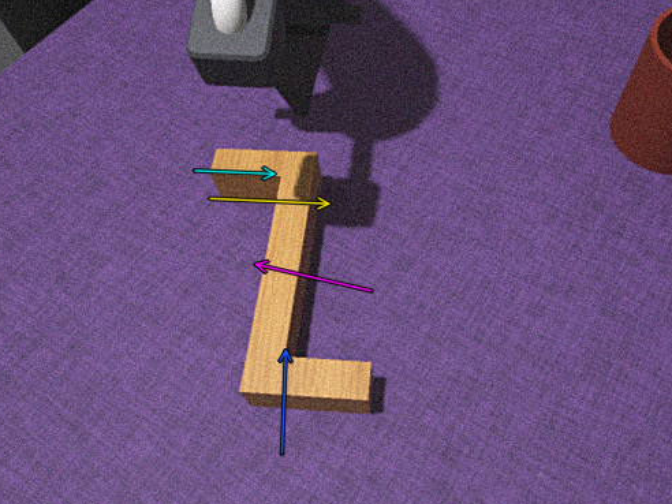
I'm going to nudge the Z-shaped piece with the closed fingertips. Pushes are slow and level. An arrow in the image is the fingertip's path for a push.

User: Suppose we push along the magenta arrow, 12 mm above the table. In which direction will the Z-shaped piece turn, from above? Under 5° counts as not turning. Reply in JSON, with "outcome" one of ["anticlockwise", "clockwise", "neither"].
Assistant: {"outcome": "neither"}
